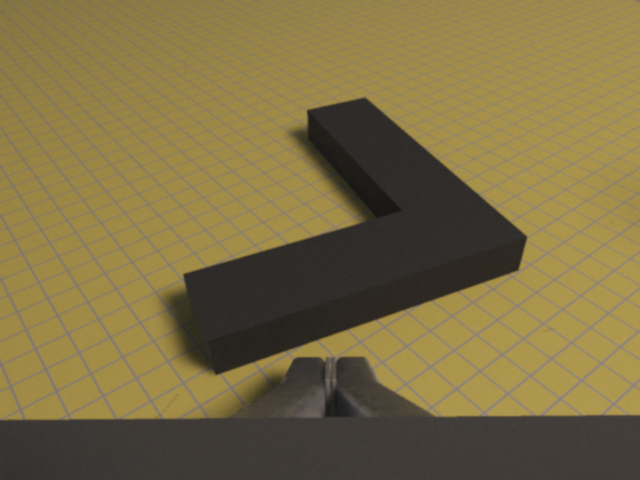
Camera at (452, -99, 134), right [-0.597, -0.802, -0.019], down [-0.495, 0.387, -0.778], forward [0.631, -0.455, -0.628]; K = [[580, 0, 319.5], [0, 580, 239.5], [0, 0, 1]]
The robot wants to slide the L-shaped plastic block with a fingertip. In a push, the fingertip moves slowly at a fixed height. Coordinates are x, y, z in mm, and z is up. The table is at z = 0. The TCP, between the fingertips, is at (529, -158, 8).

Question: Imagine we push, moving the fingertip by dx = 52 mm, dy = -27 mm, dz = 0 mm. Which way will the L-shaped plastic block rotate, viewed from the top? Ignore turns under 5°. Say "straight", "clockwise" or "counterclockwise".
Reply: clockwise

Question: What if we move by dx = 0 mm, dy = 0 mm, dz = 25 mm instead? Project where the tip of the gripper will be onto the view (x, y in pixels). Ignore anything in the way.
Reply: (329, 310)

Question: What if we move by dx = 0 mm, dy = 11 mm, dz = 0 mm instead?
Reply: (295, 398)
